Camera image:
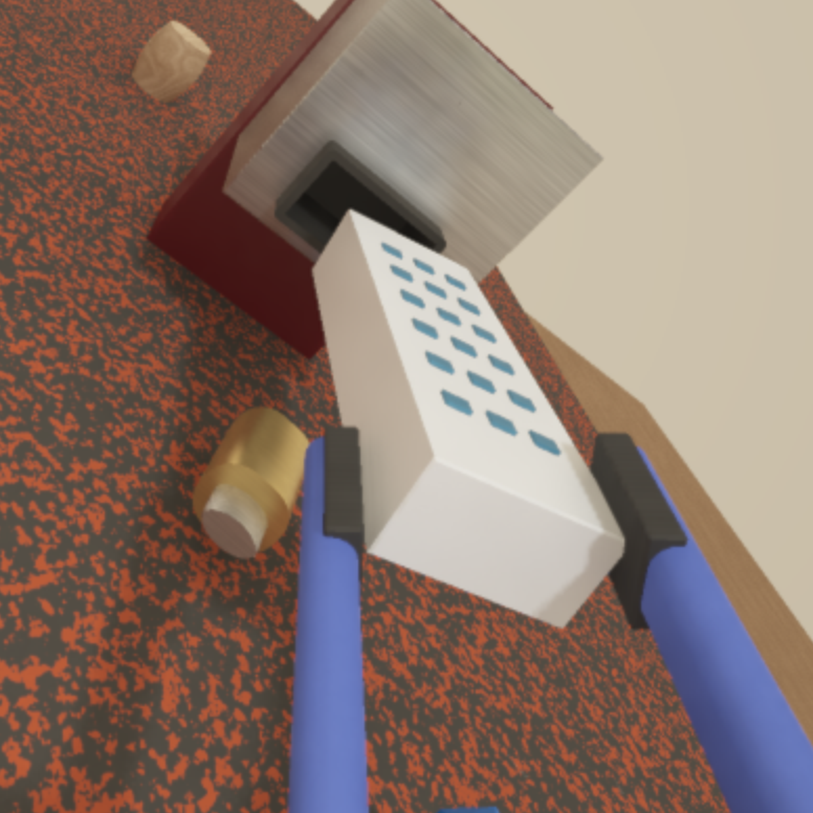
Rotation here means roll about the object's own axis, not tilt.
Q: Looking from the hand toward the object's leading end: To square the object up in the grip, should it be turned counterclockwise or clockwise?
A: Counterclockwise
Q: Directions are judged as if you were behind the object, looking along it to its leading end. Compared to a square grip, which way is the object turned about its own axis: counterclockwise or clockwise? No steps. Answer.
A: Clockwise
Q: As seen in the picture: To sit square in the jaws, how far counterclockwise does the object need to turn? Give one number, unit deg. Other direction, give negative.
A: 28
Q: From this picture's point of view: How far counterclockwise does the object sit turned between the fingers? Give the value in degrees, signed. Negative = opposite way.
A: -28
